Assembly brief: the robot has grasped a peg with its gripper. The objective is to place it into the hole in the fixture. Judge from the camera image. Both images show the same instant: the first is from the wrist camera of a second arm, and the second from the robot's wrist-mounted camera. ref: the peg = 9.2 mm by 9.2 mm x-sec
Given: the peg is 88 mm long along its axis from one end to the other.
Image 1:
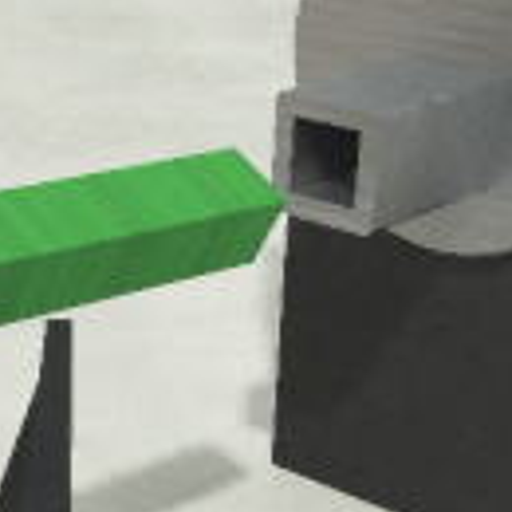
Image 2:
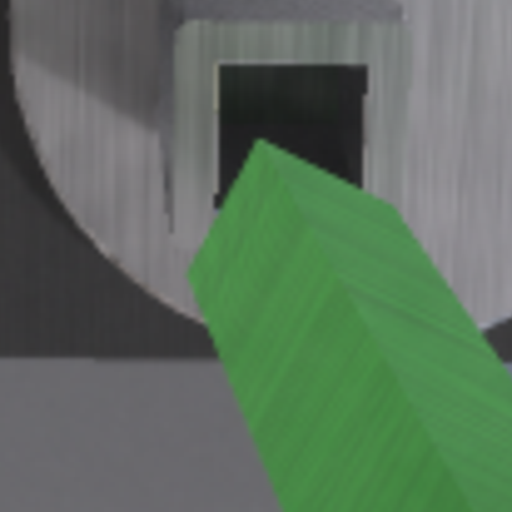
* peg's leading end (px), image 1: (244, 205)
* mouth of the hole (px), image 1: (323, 162)
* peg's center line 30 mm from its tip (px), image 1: (41, 249)
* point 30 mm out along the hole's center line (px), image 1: (155, 218)
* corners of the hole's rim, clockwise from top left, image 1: (294, 116), (359, 131), (353, 209), (289, 192)
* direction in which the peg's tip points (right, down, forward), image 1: [0.74, -0.20, 0.64]
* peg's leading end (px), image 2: (289, 240)
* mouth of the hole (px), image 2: (290, 138)
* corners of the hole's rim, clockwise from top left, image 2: (219, 65), (368, 66), (361, 210), (214, 209)
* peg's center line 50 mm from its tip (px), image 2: (416, 474)
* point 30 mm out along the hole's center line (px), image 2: (324, 276)
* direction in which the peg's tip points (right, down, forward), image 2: [-0.06, -0.33, 0.94]
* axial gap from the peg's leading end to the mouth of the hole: 17.0 mm
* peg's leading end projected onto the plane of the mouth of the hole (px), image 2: (273, 164)
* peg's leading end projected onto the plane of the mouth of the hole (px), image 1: (334, 174)
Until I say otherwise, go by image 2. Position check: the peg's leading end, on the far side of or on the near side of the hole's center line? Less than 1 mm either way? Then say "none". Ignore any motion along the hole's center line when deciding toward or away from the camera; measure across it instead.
far side
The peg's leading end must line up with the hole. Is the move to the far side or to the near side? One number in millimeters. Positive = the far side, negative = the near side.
-1.4
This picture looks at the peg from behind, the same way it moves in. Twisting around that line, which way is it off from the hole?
Clockwise.
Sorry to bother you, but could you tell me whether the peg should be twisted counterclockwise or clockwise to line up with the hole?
Counterclockwise
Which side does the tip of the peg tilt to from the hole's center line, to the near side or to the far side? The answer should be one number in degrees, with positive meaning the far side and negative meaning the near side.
3
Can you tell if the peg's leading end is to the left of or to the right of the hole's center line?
left
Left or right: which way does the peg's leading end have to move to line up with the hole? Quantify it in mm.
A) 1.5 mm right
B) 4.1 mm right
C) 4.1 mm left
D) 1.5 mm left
A
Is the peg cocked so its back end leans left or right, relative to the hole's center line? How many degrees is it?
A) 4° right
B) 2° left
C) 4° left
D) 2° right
A
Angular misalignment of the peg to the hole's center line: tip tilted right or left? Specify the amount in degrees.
left, 4°
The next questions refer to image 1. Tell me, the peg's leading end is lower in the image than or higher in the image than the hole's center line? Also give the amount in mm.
lower, 1.7 mm
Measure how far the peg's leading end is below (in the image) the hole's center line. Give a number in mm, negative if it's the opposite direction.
1.7
